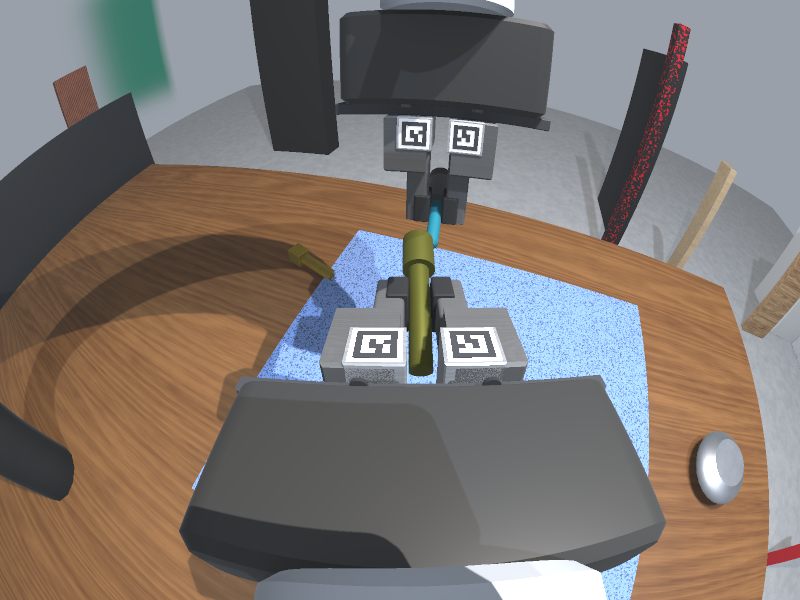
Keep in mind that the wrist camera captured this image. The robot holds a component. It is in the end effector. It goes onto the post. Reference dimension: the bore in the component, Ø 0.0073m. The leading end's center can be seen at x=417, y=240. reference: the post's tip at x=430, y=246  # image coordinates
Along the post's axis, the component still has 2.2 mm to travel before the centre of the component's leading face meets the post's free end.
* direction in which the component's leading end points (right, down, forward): [0.02, -0.79, 0.61]
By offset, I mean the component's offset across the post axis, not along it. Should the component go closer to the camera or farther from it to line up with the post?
Farther
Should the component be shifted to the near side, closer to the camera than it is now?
No
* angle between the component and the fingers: 21 deg
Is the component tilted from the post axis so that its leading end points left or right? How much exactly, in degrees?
8 deg left
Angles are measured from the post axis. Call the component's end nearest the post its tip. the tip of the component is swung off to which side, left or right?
left
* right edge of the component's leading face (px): x=432, y=241
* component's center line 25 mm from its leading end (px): x=418, y=278
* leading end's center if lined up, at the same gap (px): x=430, y=248
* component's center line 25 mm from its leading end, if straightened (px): x=410, y=277
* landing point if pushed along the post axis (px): x=418, y=237
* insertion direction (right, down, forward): [0.16, -0.78, 0.61]
